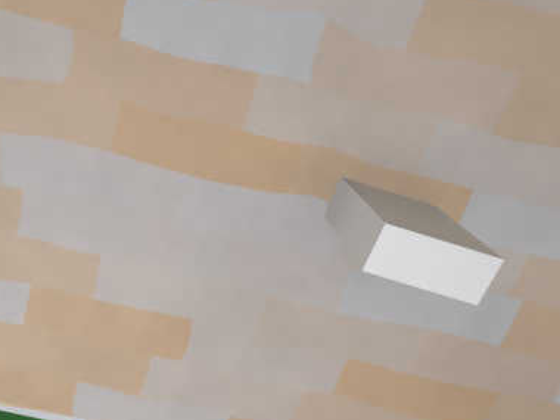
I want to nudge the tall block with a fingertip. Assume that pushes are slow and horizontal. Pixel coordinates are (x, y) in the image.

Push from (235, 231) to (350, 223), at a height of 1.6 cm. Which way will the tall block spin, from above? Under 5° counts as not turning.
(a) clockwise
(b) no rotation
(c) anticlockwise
b

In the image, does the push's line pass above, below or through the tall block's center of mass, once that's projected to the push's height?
Through it

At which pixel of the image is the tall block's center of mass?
(403, 235)

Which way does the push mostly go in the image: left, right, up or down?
right
